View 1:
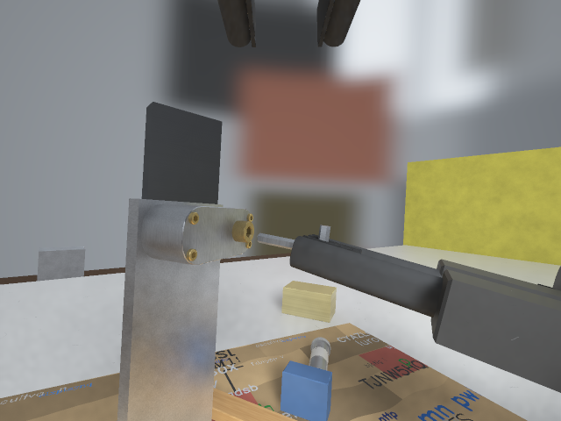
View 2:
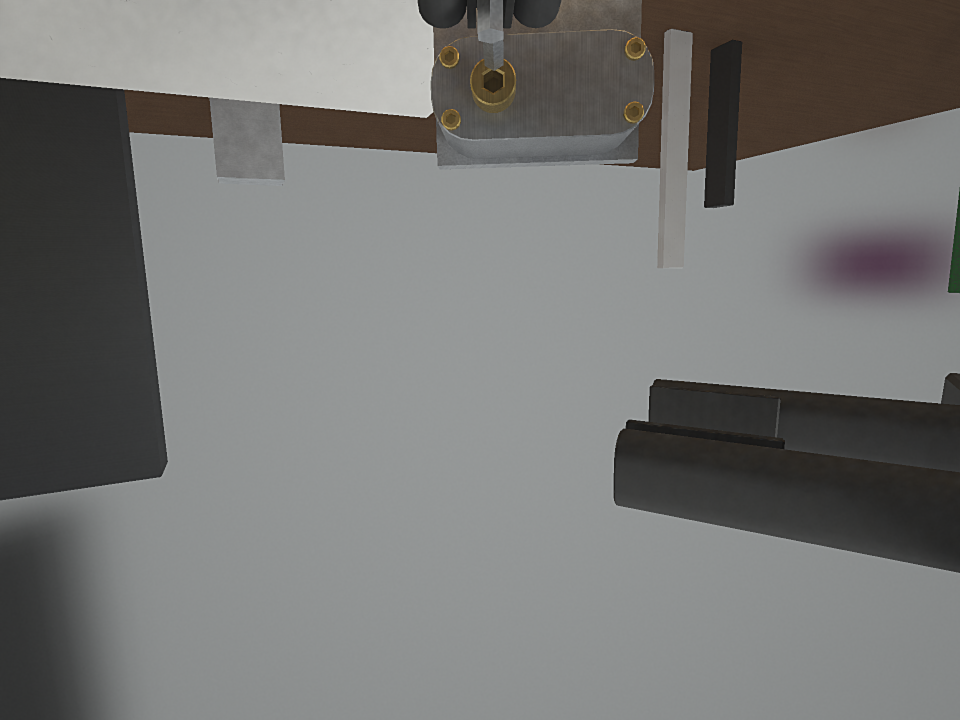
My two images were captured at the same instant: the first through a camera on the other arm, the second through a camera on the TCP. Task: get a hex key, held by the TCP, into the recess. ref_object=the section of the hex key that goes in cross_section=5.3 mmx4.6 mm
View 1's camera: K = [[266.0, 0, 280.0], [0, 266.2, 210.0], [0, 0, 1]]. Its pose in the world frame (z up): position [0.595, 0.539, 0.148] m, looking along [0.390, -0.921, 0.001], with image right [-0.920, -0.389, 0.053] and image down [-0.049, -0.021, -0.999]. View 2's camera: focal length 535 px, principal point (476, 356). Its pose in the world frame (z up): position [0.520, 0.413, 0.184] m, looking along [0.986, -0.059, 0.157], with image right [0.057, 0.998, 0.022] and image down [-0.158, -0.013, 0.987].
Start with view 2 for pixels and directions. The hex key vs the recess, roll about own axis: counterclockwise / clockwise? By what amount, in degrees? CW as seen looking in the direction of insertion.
0°
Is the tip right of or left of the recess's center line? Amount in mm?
0.6 mm right
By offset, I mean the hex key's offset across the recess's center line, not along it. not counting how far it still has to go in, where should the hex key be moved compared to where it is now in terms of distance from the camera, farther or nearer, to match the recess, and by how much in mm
nearer, 2.4 mm
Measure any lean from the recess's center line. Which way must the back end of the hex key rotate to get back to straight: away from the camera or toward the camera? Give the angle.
Toward the camera, 5°
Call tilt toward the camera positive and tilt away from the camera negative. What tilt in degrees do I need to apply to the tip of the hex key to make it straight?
-5°
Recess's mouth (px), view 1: (249, 232)
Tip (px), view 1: (258, 237)
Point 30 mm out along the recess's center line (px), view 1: (300, 236)
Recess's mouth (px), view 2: (493, 80)
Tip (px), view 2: (494, 60)
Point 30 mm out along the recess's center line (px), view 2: (489, 28)
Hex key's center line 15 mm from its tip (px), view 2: (492, 26)
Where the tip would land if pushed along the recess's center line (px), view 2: (494, 70)
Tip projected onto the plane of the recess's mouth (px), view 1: (248, 236)
